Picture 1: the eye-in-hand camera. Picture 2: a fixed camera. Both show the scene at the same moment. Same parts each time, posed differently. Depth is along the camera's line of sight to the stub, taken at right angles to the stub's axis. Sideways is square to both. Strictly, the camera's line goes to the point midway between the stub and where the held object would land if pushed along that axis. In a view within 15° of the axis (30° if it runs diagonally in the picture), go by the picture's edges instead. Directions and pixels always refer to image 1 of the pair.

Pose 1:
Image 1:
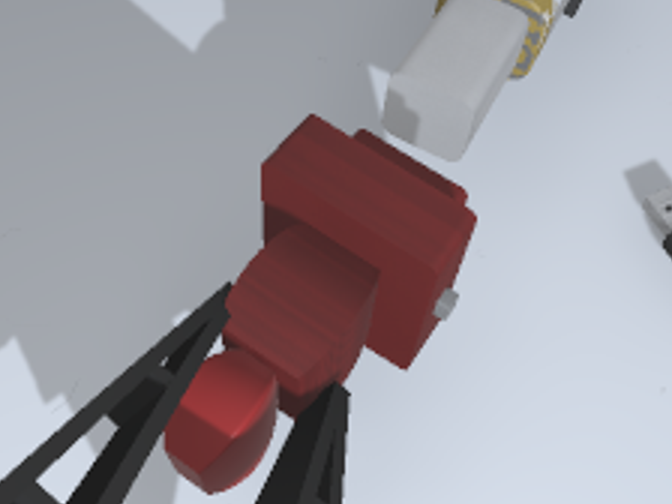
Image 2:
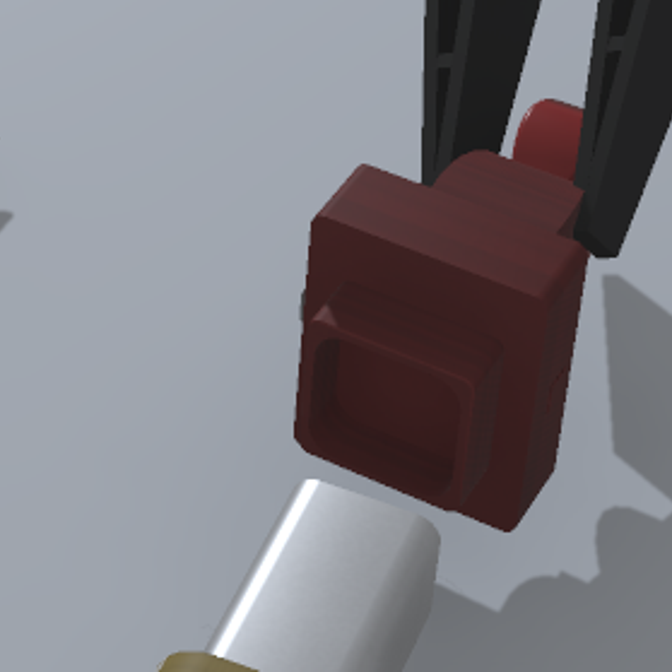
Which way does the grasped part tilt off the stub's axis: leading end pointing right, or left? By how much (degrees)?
Right, 6 deg

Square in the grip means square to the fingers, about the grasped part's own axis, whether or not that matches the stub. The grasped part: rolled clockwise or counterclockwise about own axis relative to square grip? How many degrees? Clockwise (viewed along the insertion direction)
Counterclockwise, 27 deg

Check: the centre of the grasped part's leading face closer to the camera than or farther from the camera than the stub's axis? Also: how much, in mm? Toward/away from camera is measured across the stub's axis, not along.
Closer, 3.2 mm

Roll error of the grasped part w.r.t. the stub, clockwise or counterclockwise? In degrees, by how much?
Clockwise, 1 deg
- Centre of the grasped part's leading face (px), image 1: (405,194)
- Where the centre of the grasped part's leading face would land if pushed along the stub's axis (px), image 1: (449,122)

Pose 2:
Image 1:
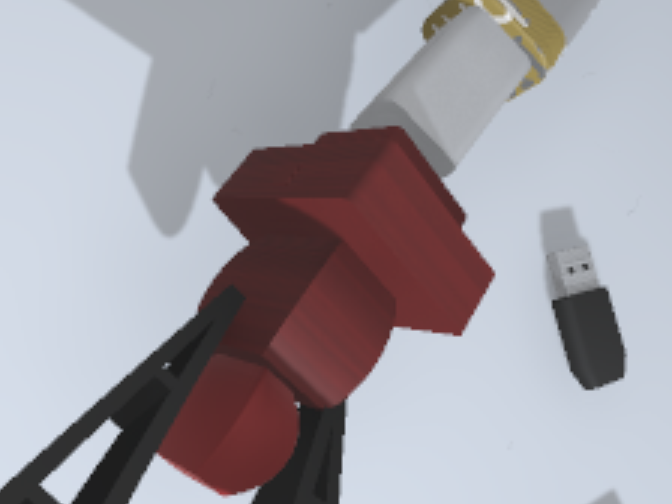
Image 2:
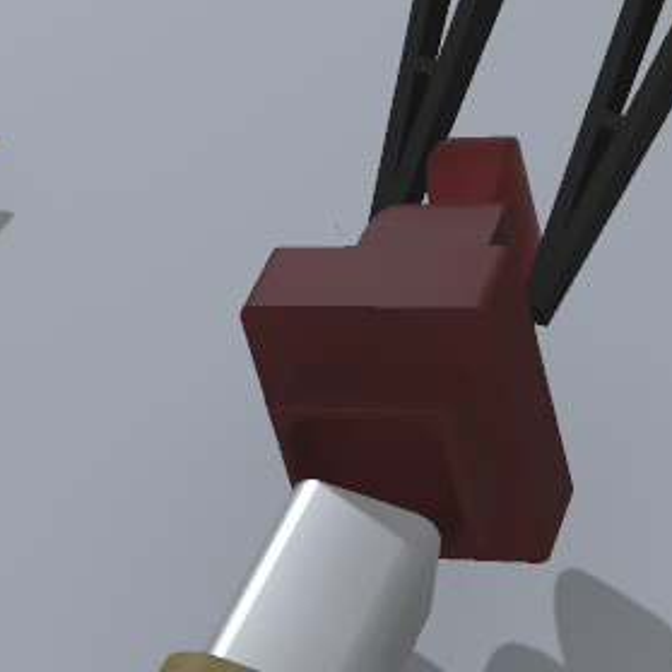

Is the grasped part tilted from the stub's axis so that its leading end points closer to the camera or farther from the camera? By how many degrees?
Closer, 3 deg

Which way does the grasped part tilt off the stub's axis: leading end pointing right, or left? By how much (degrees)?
Left, 3 deg

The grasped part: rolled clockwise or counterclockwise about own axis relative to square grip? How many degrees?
Clockwise, 19 deg

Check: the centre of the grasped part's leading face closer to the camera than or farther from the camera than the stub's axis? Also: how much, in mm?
Closer, 3.4 mm

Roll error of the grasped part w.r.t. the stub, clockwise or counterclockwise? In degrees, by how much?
Clockwise, 19 deg
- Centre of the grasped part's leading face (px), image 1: (392,175)
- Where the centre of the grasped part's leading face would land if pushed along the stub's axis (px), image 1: (415,147)
